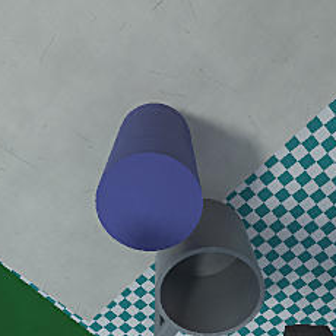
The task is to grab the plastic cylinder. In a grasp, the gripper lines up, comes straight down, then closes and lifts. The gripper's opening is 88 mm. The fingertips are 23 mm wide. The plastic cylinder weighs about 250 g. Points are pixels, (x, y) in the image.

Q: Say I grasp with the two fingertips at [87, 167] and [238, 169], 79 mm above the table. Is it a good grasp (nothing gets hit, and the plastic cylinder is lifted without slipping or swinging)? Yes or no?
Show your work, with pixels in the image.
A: Way in: clear.
The fingers overlap it by 40 mm from their tips.
Width at the pads: 54 mm
Once gripped, the pads press on it head-on.
Weight: about 250 g
Center of mass: [152, 166], 5 mm horizontally from the middle of where it's gripped
The pads can hold that.
Answer: Yes
